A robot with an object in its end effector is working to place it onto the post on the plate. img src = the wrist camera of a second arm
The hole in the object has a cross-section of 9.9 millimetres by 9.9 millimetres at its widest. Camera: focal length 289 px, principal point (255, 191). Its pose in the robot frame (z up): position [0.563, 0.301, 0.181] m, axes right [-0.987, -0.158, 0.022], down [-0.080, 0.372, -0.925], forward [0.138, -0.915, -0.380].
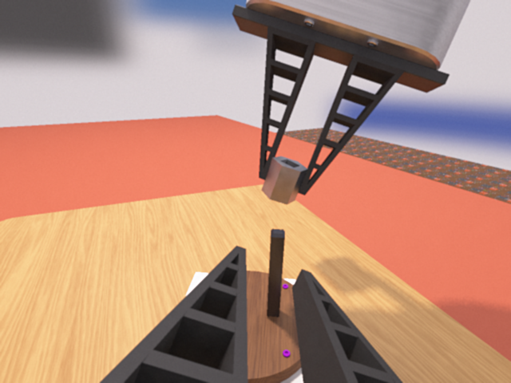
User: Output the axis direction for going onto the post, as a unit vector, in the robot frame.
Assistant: [0.00, 0.00, -1.00]

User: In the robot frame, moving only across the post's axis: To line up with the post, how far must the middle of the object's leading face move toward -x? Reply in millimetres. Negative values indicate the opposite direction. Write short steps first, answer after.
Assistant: Move to the right ≈ 1.2 mm, along [-1.00, -0.06, 0.00]
Move away from the viewer ≈ -1.6 mm, along [0.06, -1.00, 0.00]
x: 1.2 × -1.0 + -1.6 × 0.06 = -1.3 mm
So: 1.3

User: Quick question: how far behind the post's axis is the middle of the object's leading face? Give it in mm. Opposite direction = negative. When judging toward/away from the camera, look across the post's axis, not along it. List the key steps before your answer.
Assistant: Bottom at (278, 195), post at (277, 231)
Gap along the axis ≈ 24.8 mm
Pushed straight on, it lands at (276, 229)
Its miss has a component of 1.2 px away from the viewer
Scale that way ≈ 0.76 px/mm
Offset = 1.2 / 0.76 = 1.6 mm
So: 1.6

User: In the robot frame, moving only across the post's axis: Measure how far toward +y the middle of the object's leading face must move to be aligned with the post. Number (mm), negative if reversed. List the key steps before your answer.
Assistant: Move to the right ≈ 1.2 mm, along [-1.00, -0.06, 0.00]
Move away from the viewer ≈ -1.6 mm, along [0.06, -1.00, 0.00]
y: 1.2 × -0.06 + -1.6 × -1.0 = 1.5 mm
So: 1.5

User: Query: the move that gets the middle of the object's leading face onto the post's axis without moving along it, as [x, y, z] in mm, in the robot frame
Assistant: [-1.3, 1.5, 0.0]

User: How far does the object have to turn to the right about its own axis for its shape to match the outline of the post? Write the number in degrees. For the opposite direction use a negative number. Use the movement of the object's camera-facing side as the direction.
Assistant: 28

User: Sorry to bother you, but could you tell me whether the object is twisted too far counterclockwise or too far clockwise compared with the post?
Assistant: Clockwise

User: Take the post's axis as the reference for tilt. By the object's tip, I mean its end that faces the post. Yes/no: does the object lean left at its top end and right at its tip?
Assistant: no

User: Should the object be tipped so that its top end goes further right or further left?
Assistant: left
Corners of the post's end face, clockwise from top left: (272, 228), (283, 228), (283, 234), (271, 233)
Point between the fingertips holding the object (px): (281, 185)
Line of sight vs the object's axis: 68°
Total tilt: 16°
